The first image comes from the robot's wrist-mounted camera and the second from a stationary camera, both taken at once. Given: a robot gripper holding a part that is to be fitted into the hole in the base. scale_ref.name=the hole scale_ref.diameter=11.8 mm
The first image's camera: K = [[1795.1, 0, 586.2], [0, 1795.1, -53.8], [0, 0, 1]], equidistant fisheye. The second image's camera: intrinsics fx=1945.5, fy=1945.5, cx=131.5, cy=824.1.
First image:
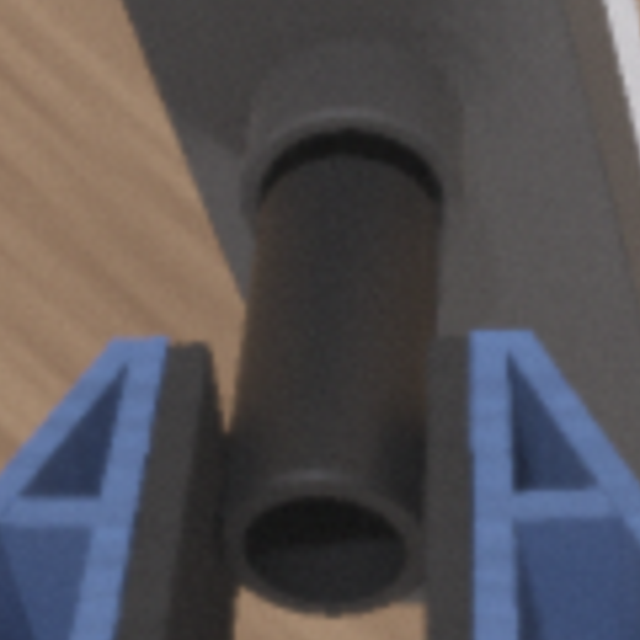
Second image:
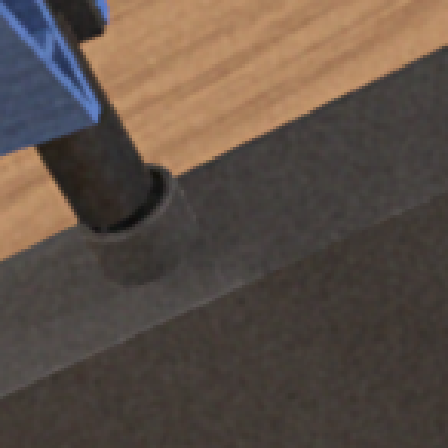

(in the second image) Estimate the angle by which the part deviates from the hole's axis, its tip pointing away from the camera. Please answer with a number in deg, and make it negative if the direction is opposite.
0
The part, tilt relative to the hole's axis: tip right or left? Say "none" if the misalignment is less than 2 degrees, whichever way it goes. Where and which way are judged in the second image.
none
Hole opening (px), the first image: [351, 206]
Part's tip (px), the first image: [349, 230]
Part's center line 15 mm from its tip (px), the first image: [335, 395]
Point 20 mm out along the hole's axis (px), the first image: [333, 430]
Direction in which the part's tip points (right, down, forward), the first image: [-0.06, -0.49, 0.87]
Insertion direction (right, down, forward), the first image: [-0.06, -0.49, 0.87]
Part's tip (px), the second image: [113, 195]
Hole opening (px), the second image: [124, 200]
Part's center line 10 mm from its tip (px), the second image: [79, 137]
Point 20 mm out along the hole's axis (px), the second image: [55, 81]
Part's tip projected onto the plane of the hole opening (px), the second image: [117, 202]
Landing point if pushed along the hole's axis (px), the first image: [349, 219]
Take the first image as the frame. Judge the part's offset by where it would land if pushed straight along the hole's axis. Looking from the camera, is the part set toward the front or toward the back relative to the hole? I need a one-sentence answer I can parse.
It is set toward the back.
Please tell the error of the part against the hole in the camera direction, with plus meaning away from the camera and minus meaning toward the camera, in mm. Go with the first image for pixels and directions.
+1.1 mm
